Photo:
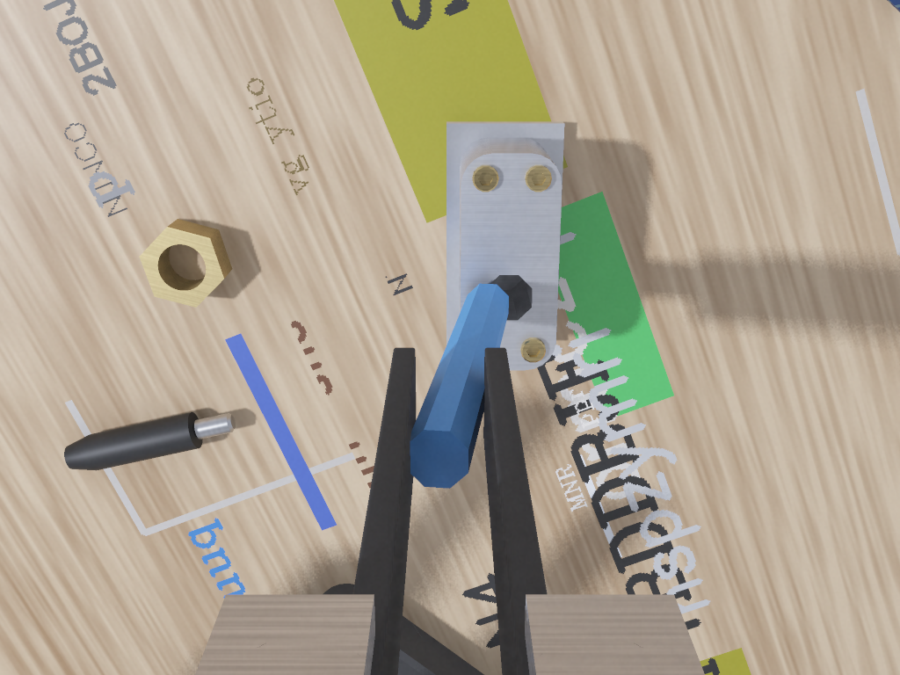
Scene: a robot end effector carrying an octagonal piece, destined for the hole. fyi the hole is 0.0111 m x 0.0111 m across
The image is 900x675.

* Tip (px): (487, 303)
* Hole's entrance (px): (508, 298)
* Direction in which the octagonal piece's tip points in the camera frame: [0.13, -0.33, 0.94]
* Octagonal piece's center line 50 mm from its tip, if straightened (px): (498, 383)
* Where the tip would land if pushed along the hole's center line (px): (487, 299)
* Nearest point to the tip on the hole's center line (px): (509, 302)

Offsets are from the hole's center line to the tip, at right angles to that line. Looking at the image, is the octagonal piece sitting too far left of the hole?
Yes

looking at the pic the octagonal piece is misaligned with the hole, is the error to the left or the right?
to the left
